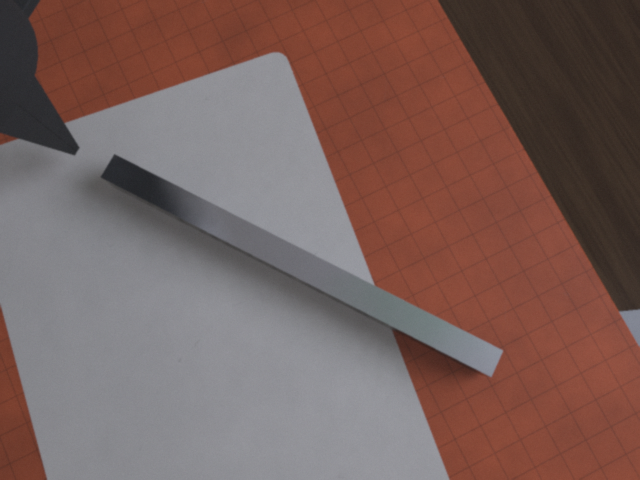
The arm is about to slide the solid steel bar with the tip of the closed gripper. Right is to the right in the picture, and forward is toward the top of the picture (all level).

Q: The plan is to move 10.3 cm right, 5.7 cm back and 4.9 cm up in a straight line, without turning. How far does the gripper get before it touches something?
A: All the way
